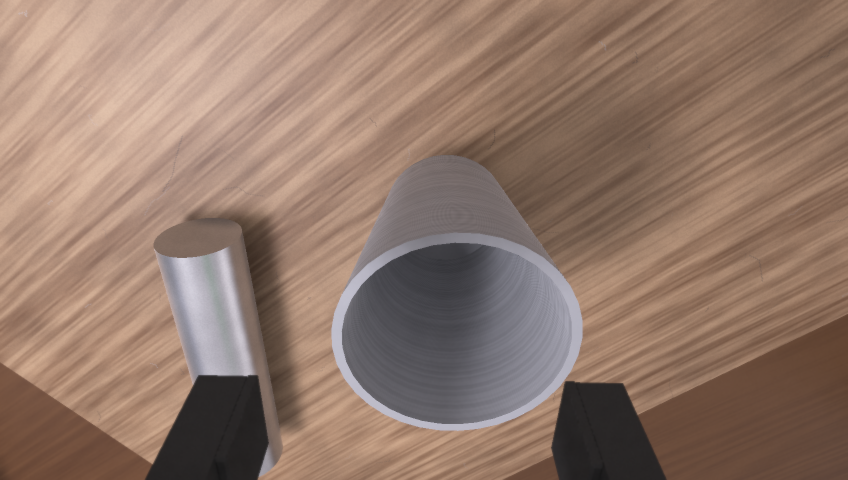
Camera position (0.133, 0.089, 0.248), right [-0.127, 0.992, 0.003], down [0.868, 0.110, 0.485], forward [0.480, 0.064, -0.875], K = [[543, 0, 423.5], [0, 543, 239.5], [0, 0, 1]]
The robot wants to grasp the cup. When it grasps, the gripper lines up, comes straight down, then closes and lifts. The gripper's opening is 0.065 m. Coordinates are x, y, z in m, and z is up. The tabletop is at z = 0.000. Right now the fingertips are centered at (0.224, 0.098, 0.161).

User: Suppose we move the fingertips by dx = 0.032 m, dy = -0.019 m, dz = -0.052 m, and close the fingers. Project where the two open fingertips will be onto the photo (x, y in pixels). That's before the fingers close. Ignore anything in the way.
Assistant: (248, 355) and (444, 359)

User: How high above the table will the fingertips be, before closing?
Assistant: 0.109 m

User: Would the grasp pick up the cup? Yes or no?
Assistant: No

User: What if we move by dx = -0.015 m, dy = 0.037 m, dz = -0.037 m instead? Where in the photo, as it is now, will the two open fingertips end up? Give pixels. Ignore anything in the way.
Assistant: (435, 278) and (673, 283)

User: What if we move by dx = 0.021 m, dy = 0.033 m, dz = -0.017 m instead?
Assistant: (404, 428) and (641, 433)

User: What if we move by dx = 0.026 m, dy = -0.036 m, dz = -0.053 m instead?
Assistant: (195, 333) and (396, 337)

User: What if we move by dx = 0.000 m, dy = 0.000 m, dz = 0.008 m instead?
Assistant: (254, 437) and (565, 442)

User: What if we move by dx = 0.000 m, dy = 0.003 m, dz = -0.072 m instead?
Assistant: (326, 248) and (519, 253)
